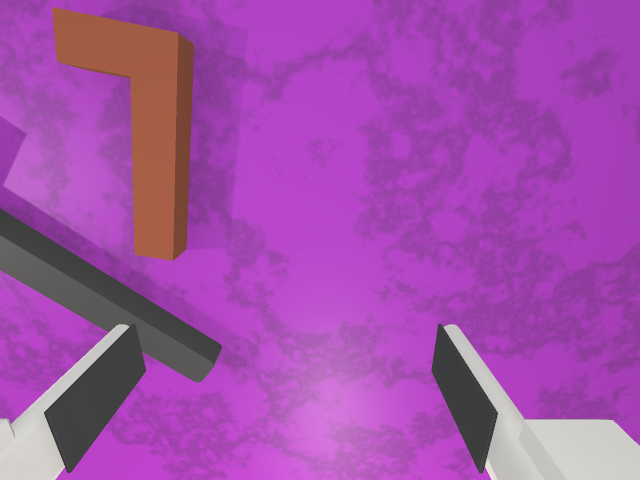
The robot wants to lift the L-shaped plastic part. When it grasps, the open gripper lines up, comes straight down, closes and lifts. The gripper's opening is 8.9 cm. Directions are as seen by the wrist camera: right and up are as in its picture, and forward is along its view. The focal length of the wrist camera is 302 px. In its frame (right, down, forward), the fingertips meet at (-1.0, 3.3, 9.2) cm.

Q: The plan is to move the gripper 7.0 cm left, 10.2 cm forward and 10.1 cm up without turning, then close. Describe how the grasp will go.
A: It's held firmly, and lifts cleanly.
